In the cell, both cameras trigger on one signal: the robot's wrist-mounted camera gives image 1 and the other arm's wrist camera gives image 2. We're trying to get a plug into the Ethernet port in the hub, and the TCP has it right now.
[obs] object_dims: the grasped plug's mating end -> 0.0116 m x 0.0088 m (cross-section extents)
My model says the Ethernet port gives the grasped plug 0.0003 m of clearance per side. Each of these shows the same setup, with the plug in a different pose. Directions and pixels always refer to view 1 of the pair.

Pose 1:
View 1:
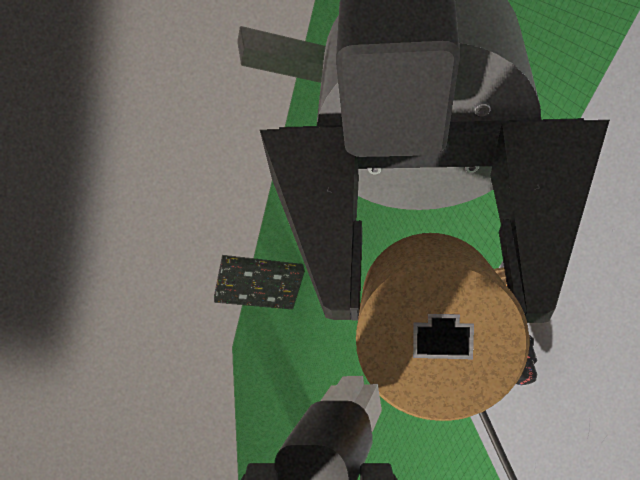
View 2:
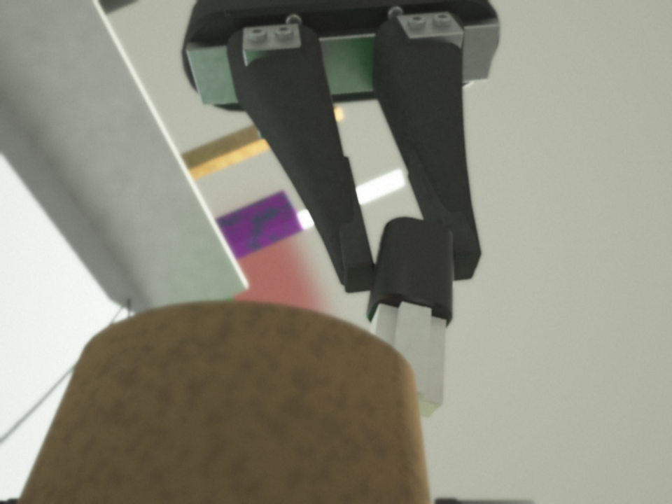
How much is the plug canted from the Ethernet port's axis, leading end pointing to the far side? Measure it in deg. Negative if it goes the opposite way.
3
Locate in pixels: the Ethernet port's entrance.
[443, 340]
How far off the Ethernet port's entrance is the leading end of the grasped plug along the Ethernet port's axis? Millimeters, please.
2.7 mm

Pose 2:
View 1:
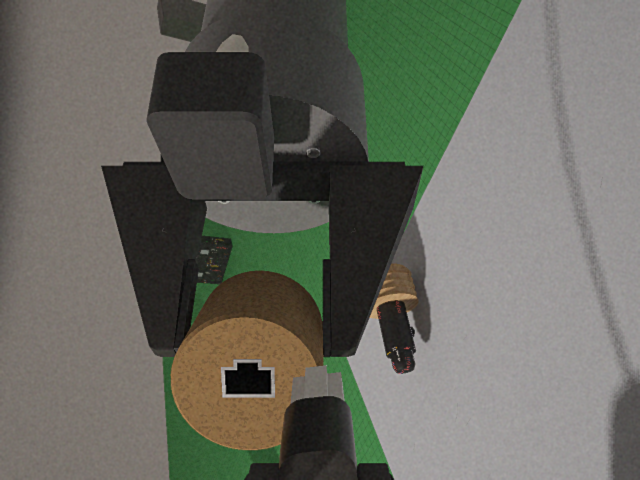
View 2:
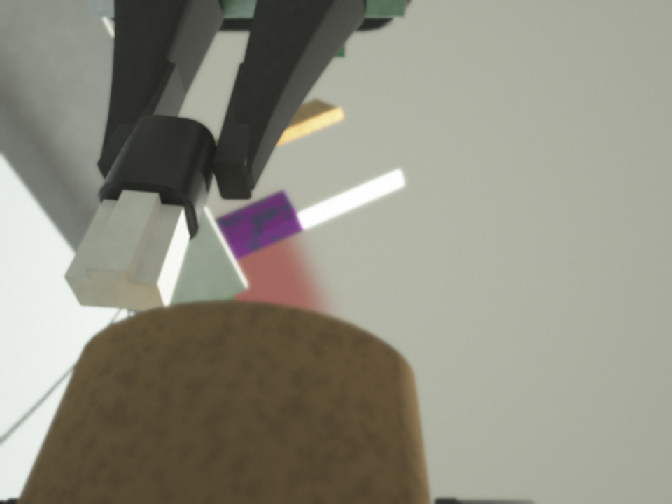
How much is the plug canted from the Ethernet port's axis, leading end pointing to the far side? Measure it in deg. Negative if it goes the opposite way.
0
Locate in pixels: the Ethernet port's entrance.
[248, 382]
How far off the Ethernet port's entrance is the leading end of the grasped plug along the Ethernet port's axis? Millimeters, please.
10.0 mm
